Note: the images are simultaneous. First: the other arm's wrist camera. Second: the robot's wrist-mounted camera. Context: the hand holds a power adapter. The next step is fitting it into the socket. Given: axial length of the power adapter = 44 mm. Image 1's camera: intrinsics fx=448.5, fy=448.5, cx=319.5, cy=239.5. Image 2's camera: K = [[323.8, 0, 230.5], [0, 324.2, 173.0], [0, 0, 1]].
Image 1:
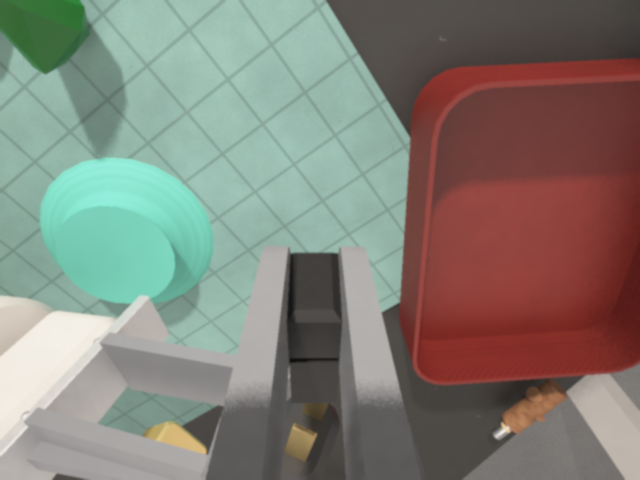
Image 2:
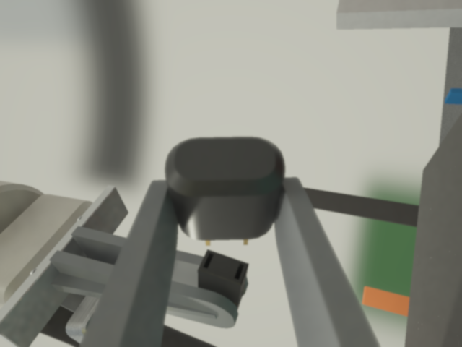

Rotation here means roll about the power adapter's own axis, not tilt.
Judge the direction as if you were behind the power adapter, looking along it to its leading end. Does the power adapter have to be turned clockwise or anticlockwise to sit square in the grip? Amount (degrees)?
0.0°

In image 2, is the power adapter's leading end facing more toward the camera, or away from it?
Away
